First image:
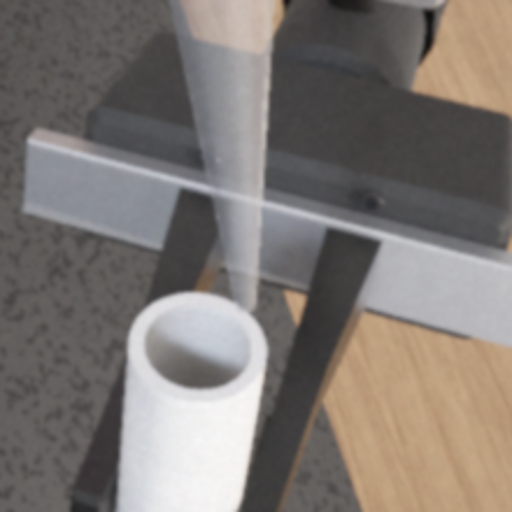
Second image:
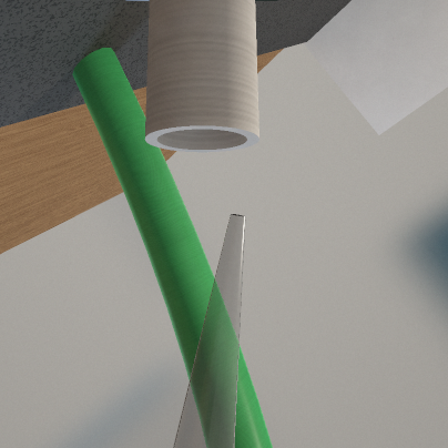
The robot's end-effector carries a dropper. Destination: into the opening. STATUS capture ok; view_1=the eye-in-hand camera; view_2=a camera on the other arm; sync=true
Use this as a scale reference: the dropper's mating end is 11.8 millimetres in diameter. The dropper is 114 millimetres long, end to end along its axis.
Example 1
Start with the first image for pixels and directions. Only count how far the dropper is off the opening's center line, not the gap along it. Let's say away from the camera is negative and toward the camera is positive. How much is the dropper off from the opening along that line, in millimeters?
+2.5 mm

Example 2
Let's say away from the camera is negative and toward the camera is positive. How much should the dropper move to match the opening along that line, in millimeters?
-2.5 mm

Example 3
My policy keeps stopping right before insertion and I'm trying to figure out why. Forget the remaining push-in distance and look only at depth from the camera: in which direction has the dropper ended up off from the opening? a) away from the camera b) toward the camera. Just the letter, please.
b

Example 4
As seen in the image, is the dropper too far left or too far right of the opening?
Too far right

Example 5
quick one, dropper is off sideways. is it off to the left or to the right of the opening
to the right

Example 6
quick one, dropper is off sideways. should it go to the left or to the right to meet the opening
to the left

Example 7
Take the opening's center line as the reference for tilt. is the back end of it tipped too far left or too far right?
left

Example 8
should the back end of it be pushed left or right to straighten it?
right

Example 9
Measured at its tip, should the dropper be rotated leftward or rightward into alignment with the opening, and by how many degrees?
Leftward, 9°
